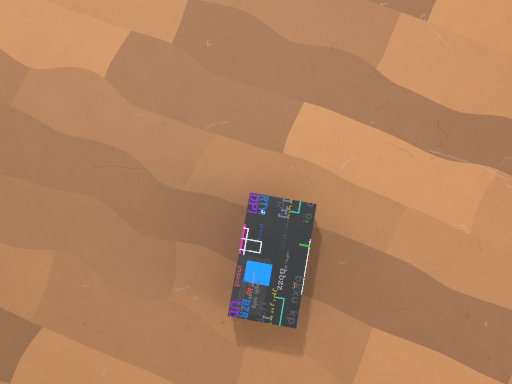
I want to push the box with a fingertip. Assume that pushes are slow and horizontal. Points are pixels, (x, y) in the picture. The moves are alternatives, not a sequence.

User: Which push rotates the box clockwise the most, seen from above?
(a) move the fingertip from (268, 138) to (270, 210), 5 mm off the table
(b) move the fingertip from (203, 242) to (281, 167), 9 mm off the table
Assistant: (b)

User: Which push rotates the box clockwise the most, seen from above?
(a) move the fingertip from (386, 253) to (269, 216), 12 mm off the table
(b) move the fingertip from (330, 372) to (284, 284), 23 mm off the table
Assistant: (b)
